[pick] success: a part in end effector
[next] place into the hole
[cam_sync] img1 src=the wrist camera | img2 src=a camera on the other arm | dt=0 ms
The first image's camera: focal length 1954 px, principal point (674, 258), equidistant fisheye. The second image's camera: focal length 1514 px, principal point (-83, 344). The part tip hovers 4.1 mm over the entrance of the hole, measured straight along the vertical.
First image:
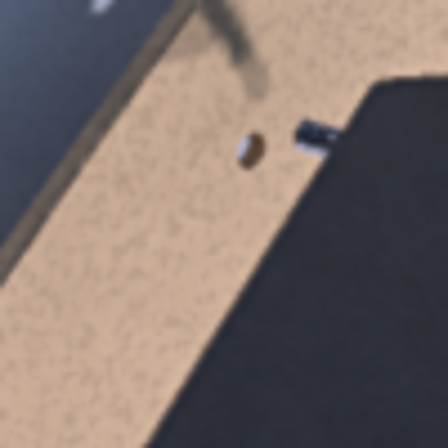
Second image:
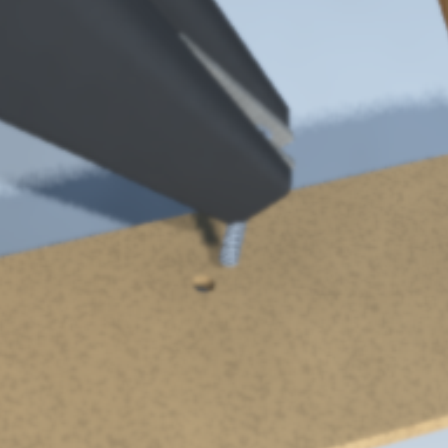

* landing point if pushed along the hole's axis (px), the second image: (224, 280)
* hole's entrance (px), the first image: (251, 150)
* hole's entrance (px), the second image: (203, 283)
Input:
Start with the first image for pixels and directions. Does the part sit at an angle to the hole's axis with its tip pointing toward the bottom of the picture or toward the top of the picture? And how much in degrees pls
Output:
Hard to tell from this view: somewhere between 14 degrees up and 18 degrees down. I'd look again from closer, or from another side.
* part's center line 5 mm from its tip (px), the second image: (234, 235)
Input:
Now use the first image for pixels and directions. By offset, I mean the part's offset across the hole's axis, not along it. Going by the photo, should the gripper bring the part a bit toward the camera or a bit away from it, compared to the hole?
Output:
A bit toward the camera, 1.2 mm.
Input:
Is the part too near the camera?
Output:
No
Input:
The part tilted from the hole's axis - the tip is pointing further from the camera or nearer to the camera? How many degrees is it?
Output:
Hard to tell from this view: probably between 24 degrees nearer and 9 degrees further. A closer look or another angle would help.
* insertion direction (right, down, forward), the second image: [-0.02, 0.68, 0.73]
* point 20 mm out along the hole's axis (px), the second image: (224, 186)
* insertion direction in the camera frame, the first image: [-0.79, -0.32, 0.53]
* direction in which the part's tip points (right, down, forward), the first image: [-0.77, -0.25, 0.58]
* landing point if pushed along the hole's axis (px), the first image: (274, 121)
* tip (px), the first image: (304, 134)
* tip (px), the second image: (228, 261)
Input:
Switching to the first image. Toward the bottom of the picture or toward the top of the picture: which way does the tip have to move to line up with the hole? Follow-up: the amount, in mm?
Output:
3.3 mm down
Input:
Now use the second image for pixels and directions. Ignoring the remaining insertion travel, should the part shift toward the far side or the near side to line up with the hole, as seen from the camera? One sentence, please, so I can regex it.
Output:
It should shift toward the near side.
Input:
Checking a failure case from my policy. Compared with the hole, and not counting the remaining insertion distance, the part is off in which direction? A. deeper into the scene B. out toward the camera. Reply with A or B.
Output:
A
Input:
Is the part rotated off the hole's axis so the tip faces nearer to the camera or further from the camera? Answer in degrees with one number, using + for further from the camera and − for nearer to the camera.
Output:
-5
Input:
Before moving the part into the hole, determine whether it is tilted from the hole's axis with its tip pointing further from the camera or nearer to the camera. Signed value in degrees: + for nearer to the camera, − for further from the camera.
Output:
5
